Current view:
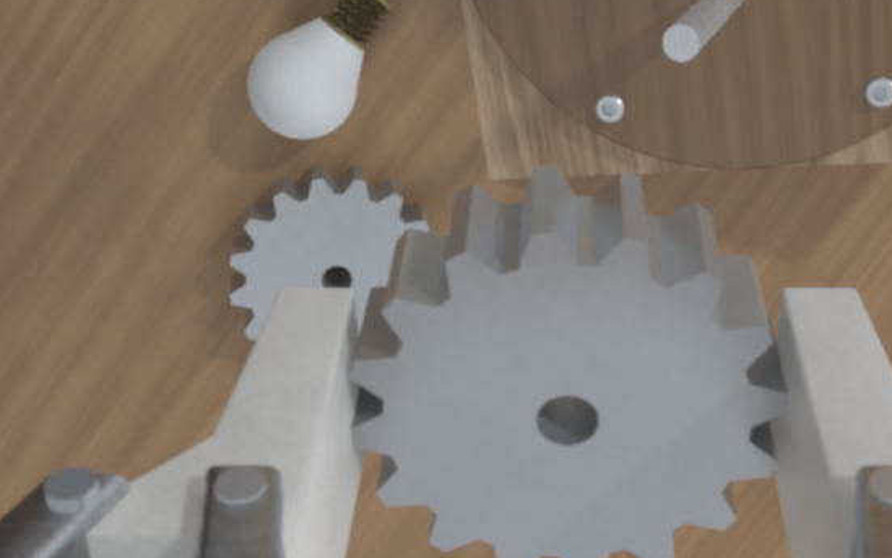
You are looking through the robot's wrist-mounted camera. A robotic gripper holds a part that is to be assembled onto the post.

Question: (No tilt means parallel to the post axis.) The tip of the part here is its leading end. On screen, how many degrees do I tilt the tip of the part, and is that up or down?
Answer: 10.4°, down
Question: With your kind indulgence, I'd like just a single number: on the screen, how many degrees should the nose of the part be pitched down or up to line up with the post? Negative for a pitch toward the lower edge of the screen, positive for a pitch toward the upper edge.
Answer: -10.4°
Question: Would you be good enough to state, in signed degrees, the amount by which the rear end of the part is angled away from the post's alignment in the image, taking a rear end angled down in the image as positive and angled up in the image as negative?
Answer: +10.4°
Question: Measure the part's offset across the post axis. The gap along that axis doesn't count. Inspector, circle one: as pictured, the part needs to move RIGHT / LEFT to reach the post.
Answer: Left
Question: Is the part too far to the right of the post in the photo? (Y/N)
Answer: Y
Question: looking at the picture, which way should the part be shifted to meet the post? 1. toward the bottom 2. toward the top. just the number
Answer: 2
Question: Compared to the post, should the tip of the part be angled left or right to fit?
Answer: Right.
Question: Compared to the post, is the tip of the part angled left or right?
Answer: Left.
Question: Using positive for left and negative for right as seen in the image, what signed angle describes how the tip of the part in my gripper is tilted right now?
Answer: 16.1°
